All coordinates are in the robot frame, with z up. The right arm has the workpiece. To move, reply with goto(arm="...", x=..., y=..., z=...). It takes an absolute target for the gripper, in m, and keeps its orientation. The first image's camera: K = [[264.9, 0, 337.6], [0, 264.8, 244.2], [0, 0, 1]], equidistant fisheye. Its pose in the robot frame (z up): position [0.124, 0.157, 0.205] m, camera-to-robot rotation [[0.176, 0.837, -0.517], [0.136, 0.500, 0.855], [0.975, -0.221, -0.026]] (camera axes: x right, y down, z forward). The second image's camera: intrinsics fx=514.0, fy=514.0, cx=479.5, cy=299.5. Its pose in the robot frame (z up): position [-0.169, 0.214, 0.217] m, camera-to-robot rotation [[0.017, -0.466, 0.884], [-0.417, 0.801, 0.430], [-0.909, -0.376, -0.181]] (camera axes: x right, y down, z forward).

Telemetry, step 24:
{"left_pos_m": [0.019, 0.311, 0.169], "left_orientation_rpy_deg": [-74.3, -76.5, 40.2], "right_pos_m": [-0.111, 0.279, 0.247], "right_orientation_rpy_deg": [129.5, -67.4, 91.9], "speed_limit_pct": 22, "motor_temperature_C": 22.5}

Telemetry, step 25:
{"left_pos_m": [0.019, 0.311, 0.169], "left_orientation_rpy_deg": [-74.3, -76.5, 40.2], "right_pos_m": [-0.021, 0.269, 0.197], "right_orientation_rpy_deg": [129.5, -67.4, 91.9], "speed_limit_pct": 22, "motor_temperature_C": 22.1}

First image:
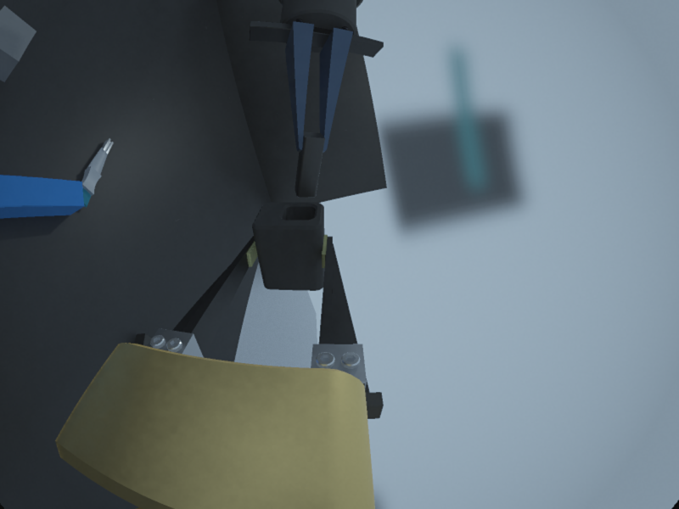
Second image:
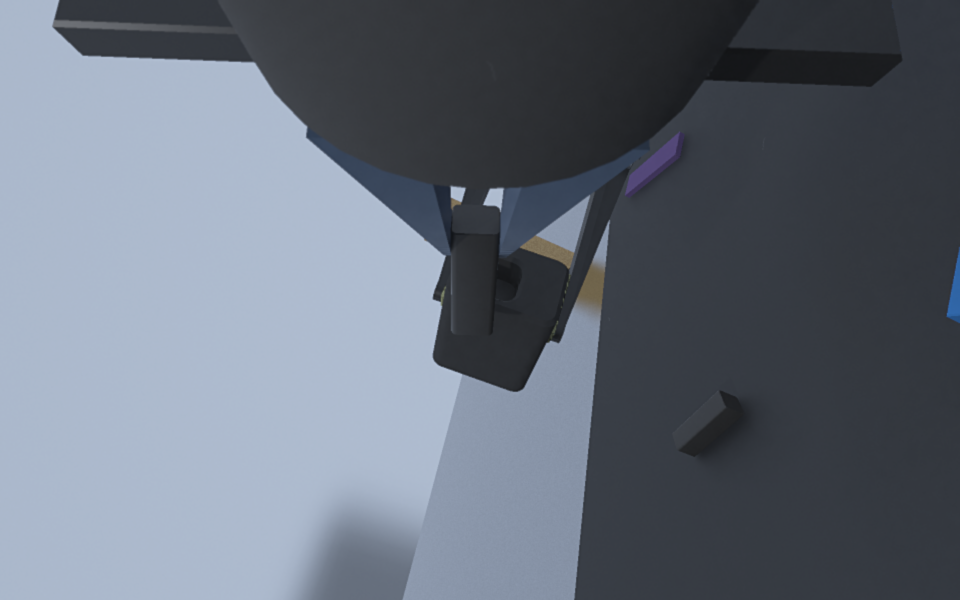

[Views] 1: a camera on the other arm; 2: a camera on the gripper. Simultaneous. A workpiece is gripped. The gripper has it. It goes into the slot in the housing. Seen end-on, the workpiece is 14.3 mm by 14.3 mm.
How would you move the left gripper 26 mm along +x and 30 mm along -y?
goto(arm="left", x=0.045, y=0.281, z=0.169)
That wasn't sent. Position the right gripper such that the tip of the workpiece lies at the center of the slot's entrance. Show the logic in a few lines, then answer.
Now at [-0.021, 0.269, 0.197]
Move by [0.024, -0.010, -0.004]
x: -0.021 + 0.024 = 0.003
y: 0.269 - 0.010 = 0.259
z: 0.197 - 0.004 = 0.193
Answer: goto(arm="right", x=0.003, y=0.259, z=0.193)
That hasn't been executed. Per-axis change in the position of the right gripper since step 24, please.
[0.090, -0.010, -0.050]
